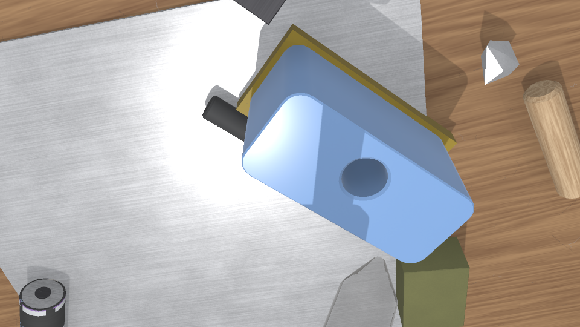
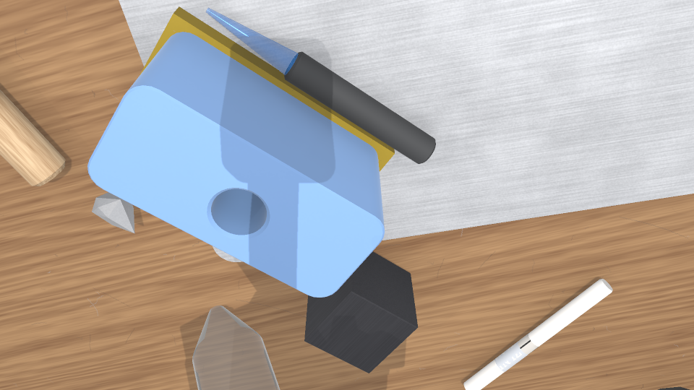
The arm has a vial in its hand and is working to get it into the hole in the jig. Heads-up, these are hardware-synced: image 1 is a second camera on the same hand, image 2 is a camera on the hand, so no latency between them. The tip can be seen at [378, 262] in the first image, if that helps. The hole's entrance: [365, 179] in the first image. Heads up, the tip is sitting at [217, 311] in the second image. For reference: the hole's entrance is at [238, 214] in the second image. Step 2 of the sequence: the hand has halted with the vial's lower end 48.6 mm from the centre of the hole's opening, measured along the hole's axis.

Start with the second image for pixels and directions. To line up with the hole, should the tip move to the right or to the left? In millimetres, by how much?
left, 1.4 mm

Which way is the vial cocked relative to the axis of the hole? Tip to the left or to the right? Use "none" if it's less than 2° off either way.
left

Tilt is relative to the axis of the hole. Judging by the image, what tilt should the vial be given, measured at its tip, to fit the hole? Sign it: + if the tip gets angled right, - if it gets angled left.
19°
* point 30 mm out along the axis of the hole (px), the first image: [375, 225]
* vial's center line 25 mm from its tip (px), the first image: [360, 317]
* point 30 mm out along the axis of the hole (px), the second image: [223, 269]
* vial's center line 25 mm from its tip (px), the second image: [235, 378]
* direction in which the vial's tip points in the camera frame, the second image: [-0.35, -0.50, 0.79]
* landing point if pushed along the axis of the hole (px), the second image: [242, 214]
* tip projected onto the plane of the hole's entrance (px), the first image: [361, 179]
